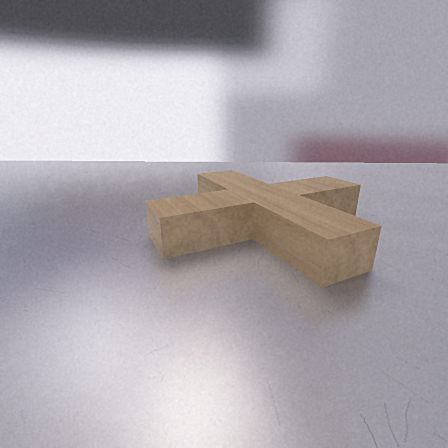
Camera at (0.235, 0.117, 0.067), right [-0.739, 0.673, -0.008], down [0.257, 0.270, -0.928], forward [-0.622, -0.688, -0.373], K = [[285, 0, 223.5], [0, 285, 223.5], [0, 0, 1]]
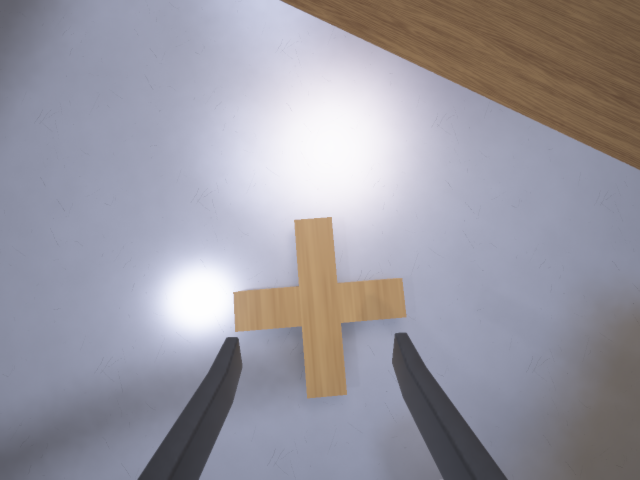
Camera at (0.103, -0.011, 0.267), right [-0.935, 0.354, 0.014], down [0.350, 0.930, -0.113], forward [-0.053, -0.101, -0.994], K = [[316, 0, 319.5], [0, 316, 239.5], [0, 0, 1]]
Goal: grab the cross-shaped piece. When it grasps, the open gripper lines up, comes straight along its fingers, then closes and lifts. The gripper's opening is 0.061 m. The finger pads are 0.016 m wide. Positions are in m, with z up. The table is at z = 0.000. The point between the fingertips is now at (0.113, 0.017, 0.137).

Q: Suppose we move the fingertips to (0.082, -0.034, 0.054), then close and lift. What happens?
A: The fingers miss it, and close on air.

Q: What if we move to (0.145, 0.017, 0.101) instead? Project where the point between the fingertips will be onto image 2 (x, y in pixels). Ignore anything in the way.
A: (257, 357)

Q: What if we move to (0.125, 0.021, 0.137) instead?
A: (292, 370)

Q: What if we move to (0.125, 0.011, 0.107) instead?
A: (289, 333)
